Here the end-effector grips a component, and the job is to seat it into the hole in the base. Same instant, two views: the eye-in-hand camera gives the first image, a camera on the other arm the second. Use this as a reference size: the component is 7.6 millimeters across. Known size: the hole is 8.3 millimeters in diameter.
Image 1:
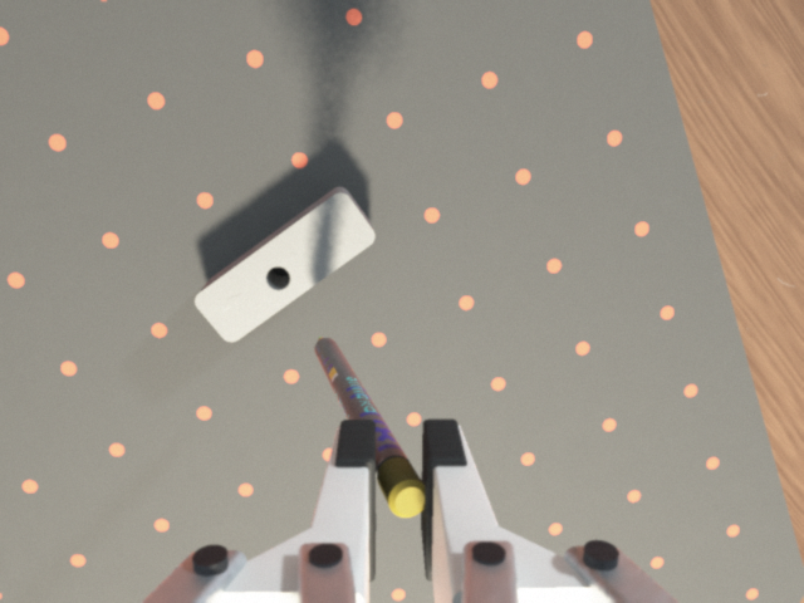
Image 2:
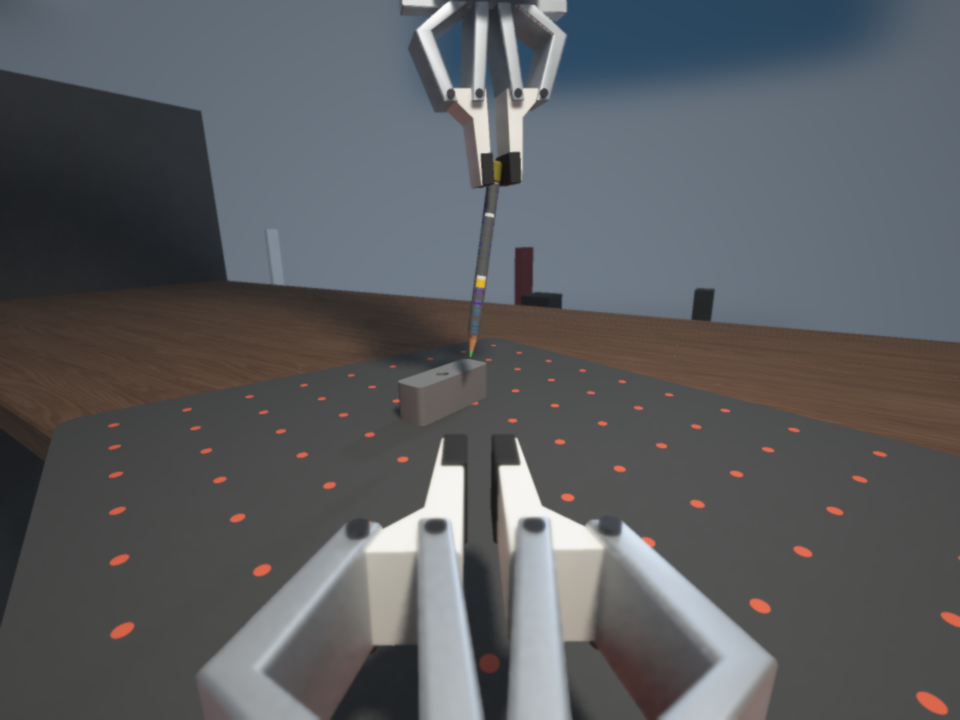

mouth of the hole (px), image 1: (278, 278)
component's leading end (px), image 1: (319, 337)
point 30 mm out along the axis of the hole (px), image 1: (270, 299)
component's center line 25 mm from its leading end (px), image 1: (331, 358)
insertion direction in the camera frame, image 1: [-0.10, -0.25, 0.96]
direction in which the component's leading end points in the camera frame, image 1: [-0.26, -0.21, 0.94]
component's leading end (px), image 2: (470, 356)
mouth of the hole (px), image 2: (442, 373)
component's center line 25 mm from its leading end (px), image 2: (475, 317)
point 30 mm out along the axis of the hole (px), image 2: (440, 329)
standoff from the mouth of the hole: 14.8 mm
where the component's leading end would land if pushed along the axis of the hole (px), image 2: (470, 379)
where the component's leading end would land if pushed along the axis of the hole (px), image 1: (320, 325)
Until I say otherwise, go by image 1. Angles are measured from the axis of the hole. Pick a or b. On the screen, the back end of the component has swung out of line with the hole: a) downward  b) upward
b
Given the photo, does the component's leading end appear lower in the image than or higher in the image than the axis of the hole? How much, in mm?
lower, 18.1 mm
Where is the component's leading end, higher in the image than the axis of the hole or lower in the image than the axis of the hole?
lower
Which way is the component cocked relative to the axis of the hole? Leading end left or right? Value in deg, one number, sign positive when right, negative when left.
-9
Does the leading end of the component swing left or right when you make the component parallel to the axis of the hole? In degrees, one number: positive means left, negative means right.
-9
